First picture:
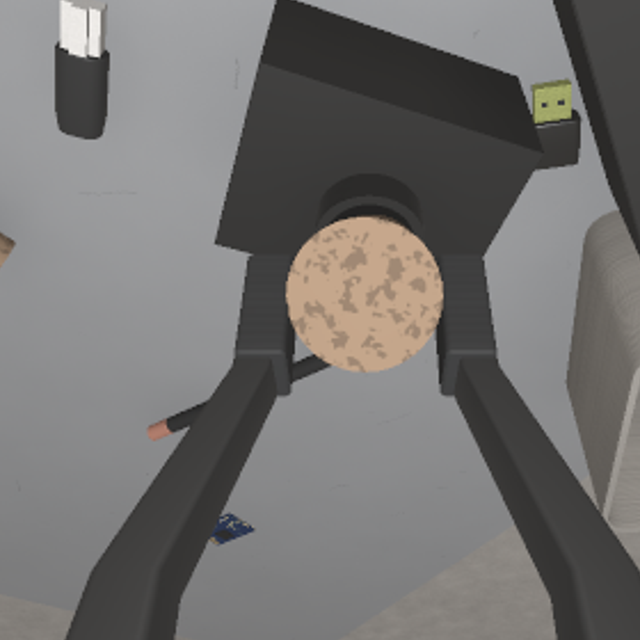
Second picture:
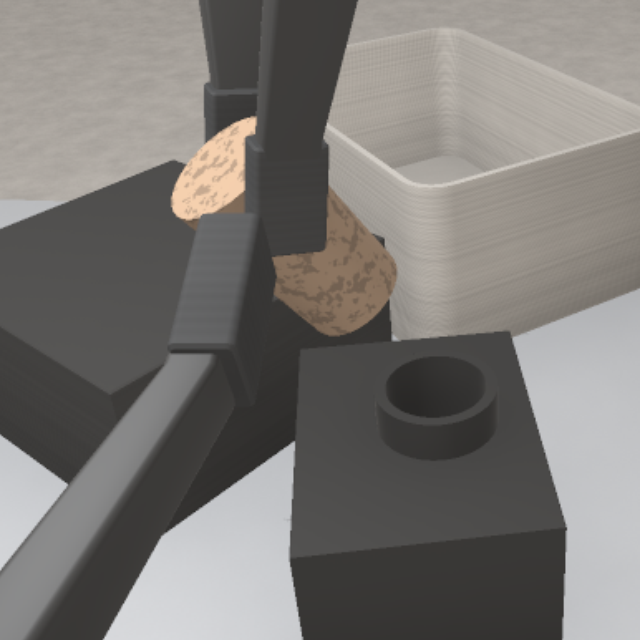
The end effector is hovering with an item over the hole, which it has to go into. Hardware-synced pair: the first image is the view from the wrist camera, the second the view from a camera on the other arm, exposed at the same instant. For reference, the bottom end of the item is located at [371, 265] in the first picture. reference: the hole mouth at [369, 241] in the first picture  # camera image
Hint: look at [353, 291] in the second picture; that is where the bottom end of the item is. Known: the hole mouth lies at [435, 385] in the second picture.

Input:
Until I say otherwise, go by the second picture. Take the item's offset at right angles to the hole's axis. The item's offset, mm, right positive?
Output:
-18.1 mm
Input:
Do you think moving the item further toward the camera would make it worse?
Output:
Yes
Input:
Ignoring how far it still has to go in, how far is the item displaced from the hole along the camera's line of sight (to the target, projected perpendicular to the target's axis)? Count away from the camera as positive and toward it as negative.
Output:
-5.9 mm
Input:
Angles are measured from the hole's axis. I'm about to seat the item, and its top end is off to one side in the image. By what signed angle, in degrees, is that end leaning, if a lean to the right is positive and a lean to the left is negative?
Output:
-31°
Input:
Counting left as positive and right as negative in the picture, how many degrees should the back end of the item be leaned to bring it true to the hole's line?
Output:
-31°
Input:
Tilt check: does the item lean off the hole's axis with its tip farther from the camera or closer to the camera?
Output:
farther
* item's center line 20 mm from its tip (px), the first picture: [368, 277]
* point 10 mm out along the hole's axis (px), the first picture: [369, 264]
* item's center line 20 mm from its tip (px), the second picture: [300, 240]
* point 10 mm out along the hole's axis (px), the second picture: [434, 353]
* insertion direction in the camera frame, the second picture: [0.02, 0.86, 0.50]
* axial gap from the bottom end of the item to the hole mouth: 33.2 mm
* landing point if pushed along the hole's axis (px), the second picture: [365, 405]
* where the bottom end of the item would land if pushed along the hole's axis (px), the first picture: [371, 185]
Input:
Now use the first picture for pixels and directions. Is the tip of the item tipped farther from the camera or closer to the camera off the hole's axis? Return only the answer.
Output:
farther
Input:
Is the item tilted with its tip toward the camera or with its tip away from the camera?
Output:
It's tilted 34° with its tip away from the camera.
